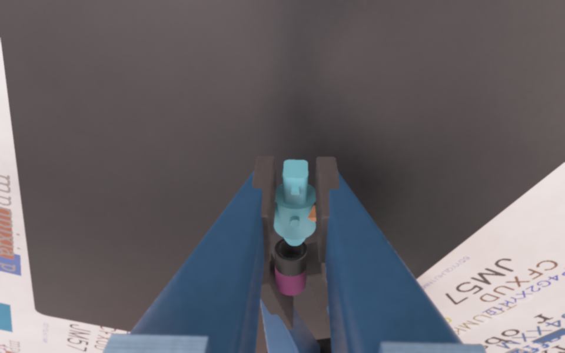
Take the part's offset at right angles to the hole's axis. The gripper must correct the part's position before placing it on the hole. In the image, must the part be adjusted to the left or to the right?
To the left

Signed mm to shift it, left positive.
2 mm
